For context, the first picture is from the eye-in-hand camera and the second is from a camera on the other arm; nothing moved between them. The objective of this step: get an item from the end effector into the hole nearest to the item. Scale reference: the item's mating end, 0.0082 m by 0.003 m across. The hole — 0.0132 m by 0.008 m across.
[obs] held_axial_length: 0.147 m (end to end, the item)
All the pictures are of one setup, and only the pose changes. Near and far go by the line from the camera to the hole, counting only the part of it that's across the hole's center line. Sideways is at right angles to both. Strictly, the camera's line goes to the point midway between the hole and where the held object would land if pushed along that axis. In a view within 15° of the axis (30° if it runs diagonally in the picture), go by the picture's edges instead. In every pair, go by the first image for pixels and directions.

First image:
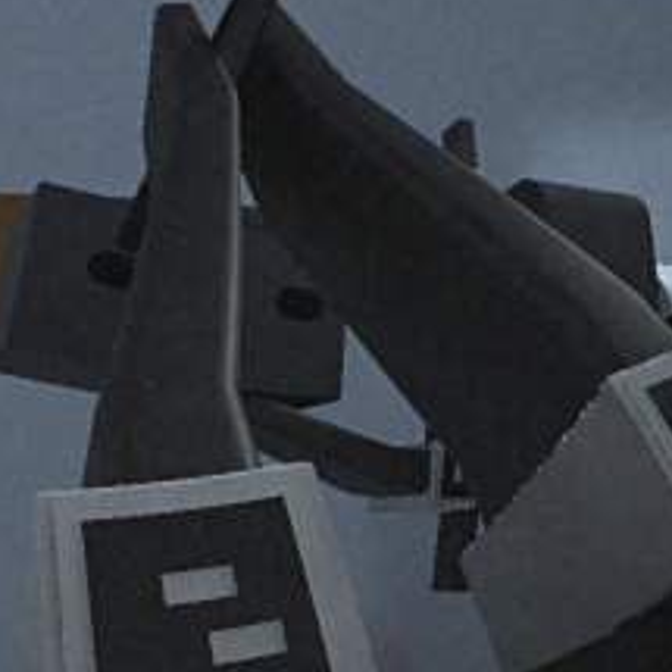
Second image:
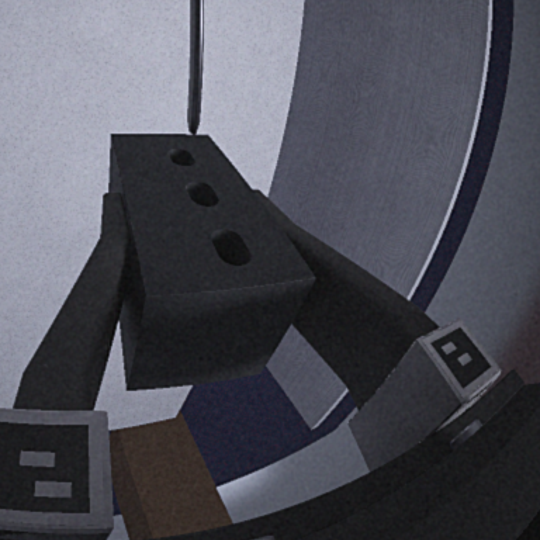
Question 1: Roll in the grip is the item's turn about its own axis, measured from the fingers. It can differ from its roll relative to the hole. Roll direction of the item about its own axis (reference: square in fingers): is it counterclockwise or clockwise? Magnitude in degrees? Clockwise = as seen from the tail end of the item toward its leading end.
Clockwise, 16 degrees
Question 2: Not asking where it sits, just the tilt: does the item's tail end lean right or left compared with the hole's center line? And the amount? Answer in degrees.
Left, 9 degrees
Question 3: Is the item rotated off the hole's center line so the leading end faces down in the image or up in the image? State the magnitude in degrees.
Down, 2 degrees
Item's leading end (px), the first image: (131, 248)
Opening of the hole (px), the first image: (116, 270)

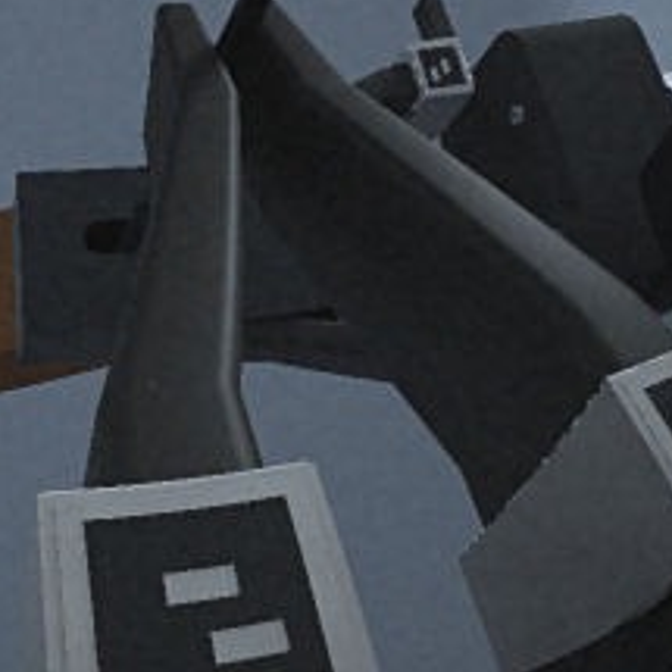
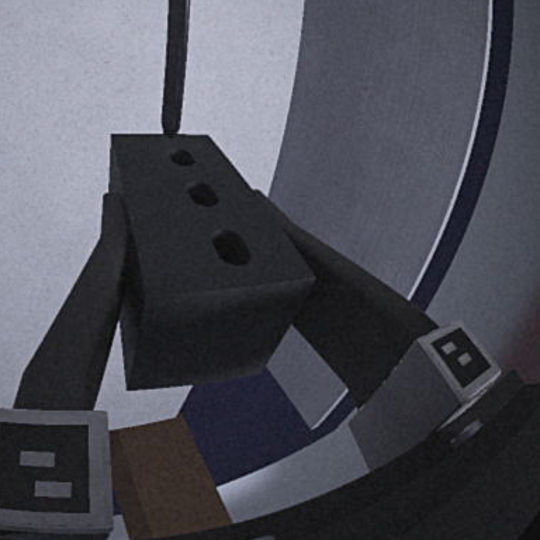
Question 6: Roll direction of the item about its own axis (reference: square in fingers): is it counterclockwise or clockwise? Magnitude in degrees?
Counterclockwise, 24 degrees
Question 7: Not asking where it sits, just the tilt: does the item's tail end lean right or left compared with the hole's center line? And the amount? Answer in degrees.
0 degrees
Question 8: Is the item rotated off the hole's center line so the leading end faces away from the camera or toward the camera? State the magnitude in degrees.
0 degrees
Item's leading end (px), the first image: (131, 248)
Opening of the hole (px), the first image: (111, 236)

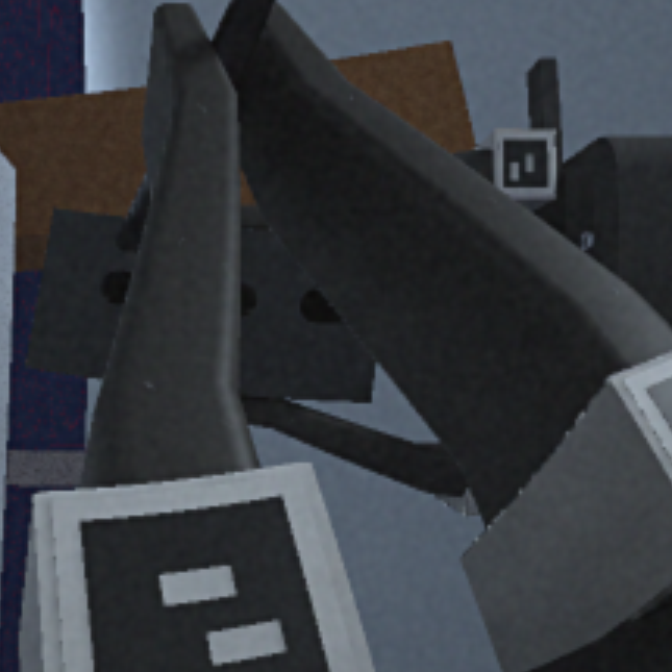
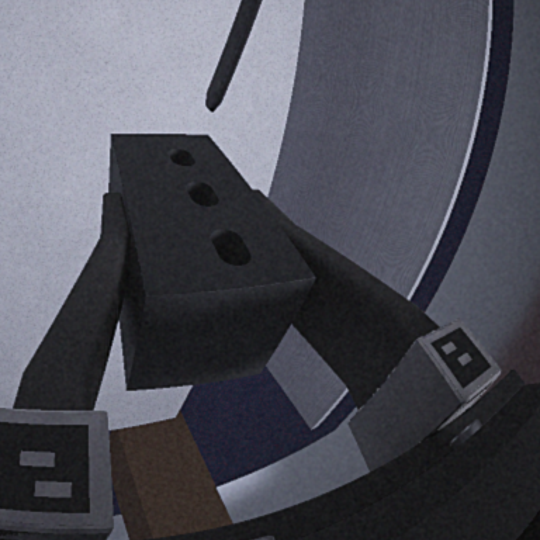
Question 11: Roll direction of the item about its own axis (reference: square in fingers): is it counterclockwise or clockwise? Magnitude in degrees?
Clockwise, 7 degrees
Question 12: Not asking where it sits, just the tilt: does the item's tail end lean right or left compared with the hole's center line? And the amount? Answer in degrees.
Right, 12 degrees
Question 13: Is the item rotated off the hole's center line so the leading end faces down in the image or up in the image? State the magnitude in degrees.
Down, 10 degrees
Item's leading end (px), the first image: (131, 248)
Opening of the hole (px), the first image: (128, 288)
